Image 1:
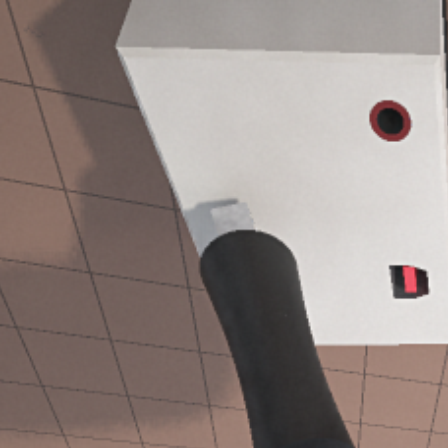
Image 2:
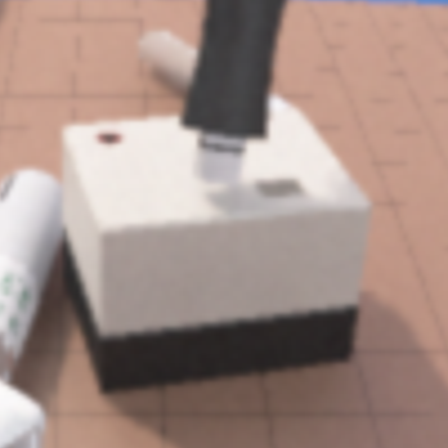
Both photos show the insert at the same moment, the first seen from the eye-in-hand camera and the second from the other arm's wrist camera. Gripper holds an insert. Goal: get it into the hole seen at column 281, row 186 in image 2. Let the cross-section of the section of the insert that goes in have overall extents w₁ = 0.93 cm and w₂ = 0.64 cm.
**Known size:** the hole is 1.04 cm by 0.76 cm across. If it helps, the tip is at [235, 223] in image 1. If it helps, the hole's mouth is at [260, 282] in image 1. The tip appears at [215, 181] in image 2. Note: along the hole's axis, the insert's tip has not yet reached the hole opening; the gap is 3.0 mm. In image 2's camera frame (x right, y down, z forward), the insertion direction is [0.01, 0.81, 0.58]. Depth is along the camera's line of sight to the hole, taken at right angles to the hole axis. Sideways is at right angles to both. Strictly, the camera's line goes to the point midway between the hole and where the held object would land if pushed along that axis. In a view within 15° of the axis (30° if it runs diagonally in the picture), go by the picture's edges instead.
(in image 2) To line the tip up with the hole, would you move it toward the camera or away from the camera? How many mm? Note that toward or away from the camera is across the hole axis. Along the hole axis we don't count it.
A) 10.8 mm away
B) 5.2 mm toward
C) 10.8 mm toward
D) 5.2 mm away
D
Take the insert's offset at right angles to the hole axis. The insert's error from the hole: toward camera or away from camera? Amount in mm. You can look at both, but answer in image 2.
Toward camera, 5.2 mm.
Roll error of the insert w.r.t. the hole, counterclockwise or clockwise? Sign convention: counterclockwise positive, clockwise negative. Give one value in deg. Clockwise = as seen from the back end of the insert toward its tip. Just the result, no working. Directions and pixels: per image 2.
0.0
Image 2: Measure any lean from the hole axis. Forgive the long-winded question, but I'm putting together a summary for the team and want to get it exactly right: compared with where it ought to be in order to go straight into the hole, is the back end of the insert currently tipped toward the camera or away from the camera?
Away
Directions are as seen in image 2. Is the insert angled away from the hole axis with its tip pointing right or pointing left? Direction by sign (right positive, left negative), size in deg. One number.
-5.8
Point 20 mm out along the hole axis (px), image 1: [248, 353]
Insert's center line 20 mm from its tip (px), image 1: [262, 312]
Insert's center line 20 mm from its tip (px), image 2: [230, 92]
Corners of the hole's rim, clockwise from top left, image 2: [254, 180], [297, 176], [308, 193], [265, 197]
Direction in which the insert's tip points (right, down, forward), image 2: [-0.15, 0.95, 0.28]
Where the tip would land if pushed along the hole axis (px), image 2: [214, 192]
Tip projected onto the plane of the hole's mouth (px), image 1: [237, 212]
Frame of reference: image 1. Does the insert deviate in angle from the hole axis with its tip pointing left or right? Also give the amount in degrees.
20.4° left
